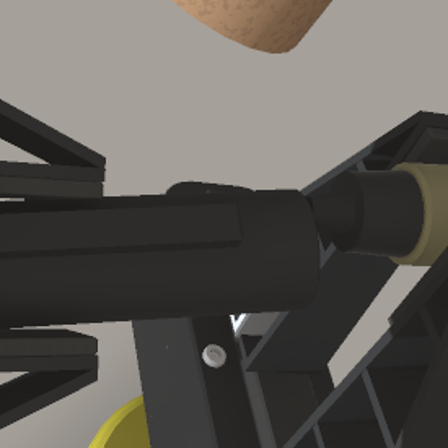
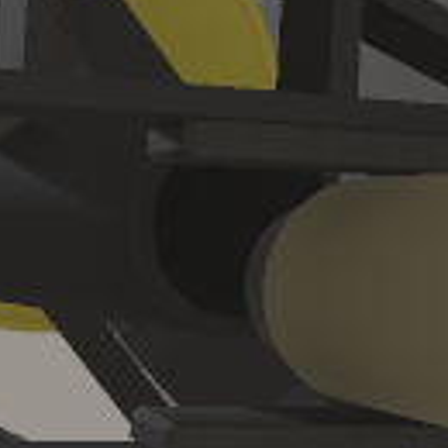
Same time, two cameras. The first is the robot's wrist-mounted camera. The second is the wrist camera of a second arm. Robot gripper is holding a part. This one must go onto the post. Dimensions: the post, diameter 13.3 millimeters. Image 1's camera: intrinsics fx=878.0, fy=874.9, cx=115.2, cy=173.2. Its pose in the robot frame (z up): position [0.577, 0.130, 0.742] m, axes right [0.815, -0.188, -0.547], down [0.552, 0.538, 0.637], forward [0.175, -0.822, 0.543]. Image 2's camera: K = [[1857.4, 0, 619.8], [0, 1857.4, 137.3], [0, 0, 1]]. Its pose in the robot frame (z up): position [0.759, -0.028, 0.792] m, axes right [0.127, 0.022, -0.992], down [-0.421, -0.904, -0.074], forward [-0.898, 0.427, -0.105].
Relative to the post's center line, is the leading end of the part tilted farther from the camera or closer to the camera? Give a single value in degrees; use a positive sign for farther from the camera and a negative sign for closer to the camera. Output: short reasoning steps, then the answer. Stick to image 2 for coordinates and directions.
Leading end at (244, 223)
50 mm back along its center line: (27, 213)
If it were straight, that would be at (87, 218)
The difference has a component of 61.0 px closer to the camera
At about 10.41 px/mm, that's 61.0 / 10.41 = 5.9 mm
Its tail end leans asin(5.9 / 50) = 7° that way, so its leading end points farther from the camera
Answer: +7
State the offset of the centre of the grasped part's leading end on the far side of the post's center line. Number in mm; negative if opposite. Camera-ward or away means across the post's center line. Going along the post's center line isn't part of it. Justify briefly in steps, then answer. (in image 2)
Image 2: leading end at (244, 223), post at (297, 281)
Image 1: leading end at (298, 249), post at (307, 209)
Let g be the gap along the axis, d the offset away from image 2's camera, and s the offset downward in image 2
s ≈ -4.1 mm
In image 2 it looks 4.4 mm out along the axis: 0.33 g - 0.94 d - 0.04 s = 4.4
In image 1 it looks 1.1 mm out along the axis: 0.91 g - 0.3 d + 0.29 s = 1.1
Solving: g = 1.2 mm, d = -4.1 mm
Answer: -4.1
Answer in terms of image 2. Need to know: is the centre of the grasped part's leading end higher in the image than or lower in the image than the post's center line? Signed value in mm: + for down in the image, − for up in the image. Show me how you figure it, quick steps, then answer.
Leading end at (244, 223), post at (297, 281)
Gap along the axis ≈ 1.2 mm
Pushed straight on, it lands at (249, 223)
Its miss has a component of 55.0 px up in the image
Scale that way ≈ 13.34 px/mm
Offset = 55.0 / 13.34 = 4.1 mm
Answer: -4.1
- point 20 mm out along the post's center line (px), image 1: (176, 204)
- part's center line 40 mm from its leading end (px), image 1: (23, 263)
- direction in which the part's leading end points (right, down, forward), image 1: [0.99, -0.04, 0.13]
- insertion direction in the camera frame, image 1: [0.98, 0.05, 0.21]
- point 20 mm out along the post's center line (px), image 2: (218, 273)
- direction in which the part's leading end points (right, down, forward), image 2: [0.59, -0.02, -0.81]
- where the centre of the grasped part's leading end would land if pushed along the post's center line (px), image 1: (305, 249)
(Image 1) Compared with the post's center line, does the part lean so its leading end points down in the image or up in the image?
up
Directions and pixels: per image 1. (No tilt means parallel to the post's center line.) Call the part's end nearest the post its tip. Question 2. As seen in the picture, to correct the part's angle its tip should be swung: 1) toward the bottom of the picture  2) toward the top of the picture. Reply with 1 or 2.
1
